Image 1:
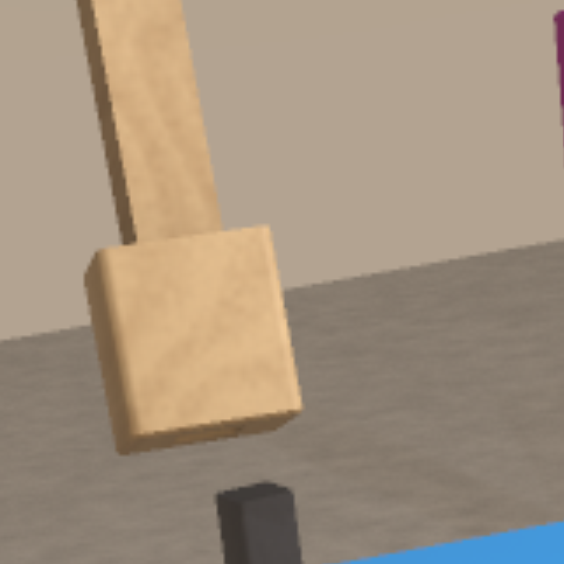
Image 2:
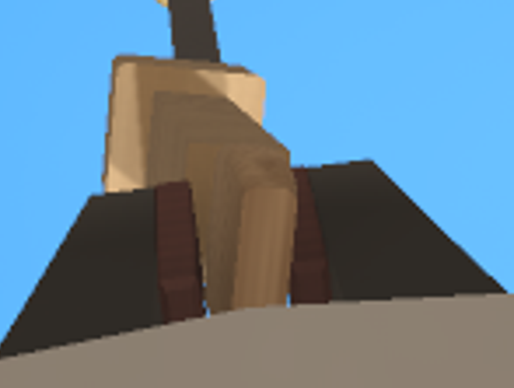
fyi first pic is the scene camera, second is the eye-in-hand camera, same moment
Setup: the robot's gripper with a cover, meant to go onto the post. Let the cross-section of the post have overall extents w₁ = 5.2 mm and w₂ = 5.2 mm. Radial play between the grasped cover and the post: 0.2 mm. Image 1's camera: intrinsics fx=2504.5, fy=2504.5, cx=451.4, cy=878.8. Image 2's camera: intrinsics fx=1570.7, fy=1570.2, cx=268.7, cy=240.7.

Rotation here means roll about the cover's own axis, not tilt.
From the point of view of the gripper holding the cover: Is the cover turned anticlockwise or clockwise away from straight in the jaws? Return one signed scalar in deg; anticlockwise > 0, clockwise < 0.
-13
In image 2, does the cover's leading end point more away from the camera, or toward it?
away
